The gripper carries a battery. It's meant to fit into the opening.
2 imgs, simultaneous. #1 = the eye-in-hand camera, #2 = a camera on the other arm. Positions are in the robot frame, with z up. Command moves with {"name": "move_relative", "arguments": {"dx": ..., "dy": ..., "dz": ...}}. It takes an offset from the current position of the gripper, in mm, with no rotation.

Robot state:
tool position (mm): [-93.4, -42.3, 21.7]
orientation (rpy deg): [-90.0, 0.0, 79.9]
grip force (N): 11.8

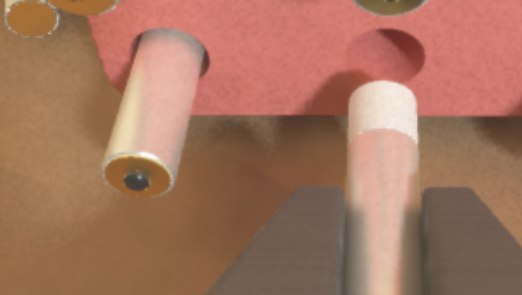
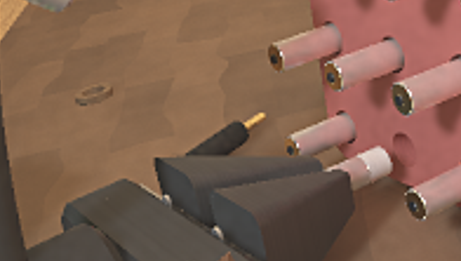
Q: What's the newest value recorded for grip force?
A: 11.8 N
